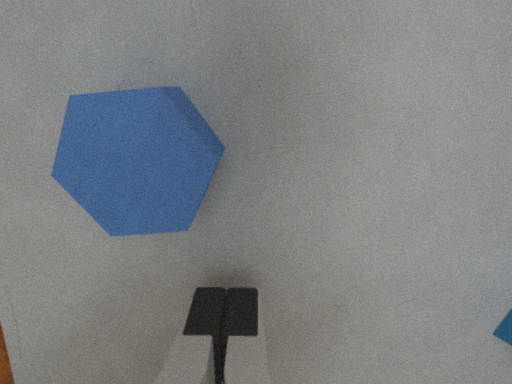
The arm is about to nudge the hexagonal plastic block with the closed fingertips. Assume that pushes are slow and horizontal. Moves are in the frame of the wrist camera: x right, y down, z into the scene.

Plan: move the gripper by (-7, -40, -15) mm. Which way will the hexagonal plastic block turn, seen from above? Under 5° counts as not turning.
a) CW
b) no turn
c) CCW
c
